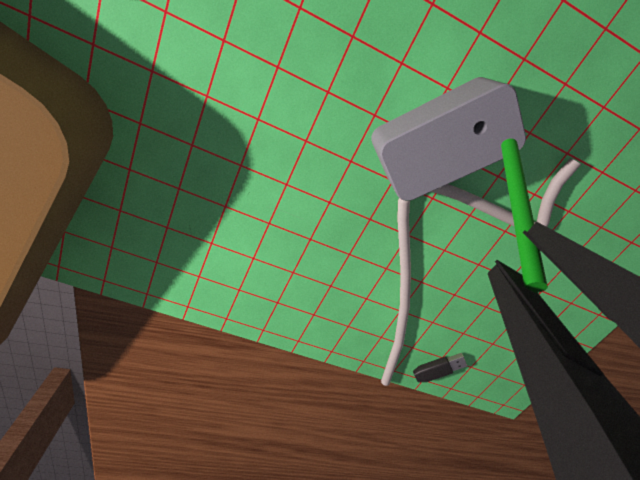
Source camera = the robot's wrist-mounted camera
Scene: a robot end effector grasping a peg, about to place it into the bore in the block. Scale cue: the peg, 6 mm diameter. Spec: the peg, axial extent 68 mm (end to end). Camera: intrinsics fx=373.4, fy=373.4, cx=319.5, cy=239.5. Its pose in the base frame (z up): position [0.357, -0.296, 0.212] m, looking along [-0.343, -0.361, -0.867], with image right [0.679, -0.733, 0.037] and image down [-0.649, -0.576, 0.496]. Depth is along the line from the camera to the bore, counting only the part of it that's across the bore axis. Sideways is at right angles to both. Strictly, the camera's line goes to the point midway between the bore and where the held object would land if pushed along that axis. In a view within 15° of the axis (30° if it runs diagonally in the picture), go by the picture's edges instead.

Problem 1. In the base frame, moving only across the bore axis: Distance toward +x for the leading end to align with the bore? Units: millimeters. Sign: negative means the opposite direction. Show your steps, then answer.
Move toward the bottom of the picture ≈ 0.0 mm, along [-0.96, -0.27, 0.00]
Move further from the camera ≈ 0.1 mm, along [0.27, -0.96, 0.00]
x: 0.0 × -0.96 + 0.1 × 0.27 = 0.0 mm
Answer: 0.0

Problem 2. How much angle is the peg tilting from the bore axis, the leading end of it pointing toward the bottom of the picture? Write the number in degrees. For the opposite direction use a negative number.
-26

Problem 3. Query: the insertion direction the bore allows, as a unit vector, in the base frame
[0.00, 0.00, -1.00]

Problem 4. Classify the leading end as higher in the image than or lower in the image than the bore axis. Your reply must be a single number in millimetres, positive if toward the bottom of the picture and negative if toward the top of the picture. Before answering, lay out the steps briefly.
Leading end at (509, 144), bore at (480, 127)
Gap along the axis ≈ 29.0 mm
Pushed straight in, it lands at (480, 127)
Its miss has a component of 0.0 px toward the top of the picture
Scale that way ≈ 2.34 px/mm
Offset = 0.0 / 2.34 = 0.0 mm
Answer: 0.0

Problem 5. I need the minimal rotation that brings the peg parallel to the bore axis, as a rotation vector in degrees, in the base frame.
[-6, 25, 0]
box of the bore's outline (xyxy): [473, 120, 487, 134]
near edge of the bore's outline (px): (474, 124)
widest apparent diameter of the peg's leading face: 17 px
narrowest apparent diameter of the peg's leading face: 11 px
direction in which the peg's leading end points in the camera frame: [0.18, -0.78, 0.59]
